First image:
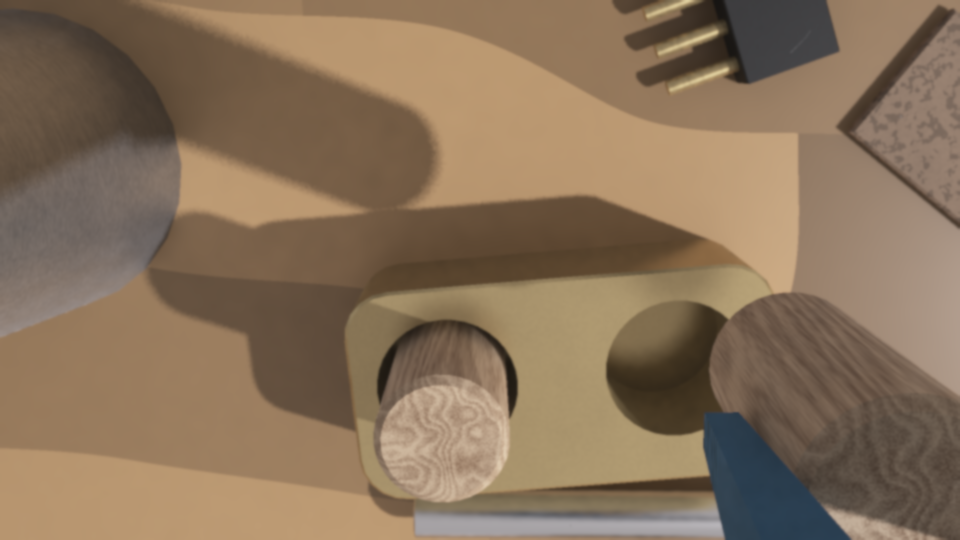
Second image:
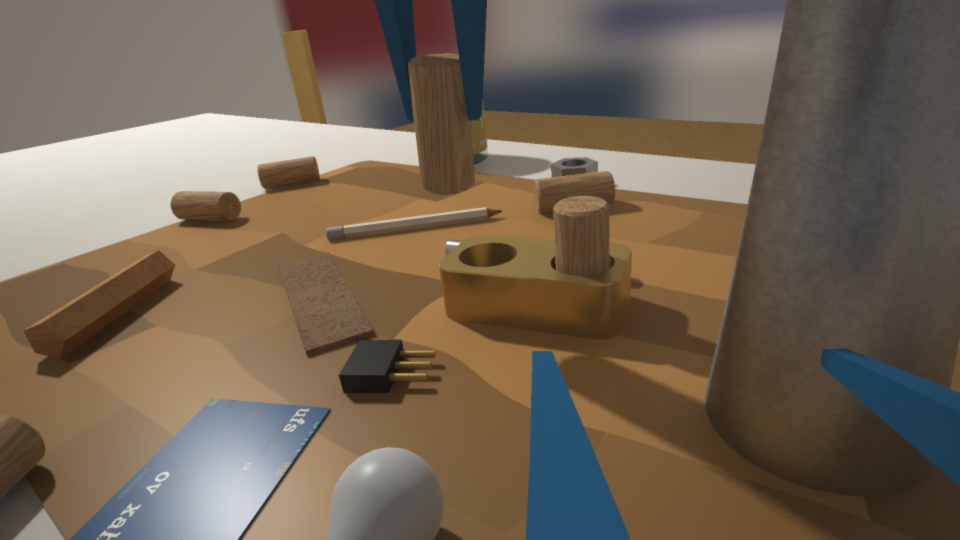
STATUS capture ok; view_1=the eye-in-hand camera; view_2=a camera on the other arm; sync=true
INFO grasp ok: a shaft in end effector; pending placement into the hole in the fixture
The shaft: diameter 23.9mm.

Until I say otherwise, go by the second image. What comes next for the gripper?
Swing the shaft's rear end 3° left and 5° to the far side, pivoting on its tip. Shift the shaft 14.5 mm right and 7.5 mm to the far side. Then push it straight in.
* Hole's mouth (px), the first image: (676, 369)
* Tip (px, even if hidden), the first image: (785, 364)
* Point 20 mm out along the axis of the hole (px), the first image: (699, 405)
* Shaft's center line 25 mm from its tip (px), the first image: (831, 417)
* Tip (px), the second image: (448, 185)
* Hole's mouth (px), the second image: (487, 254)
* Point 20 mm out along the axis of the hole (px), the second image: (483, 215)
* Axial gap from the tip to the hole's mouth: 38.4 mm
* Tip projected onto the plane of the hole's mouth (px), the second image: (458, 264)
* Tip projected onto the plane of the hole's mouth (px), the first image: (723, 302)
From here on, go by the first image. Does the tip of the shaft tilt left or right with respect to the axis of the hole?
Right
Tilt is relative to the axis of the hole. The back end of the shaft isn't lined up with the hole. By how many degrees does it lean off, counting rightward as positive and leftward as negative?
-4°
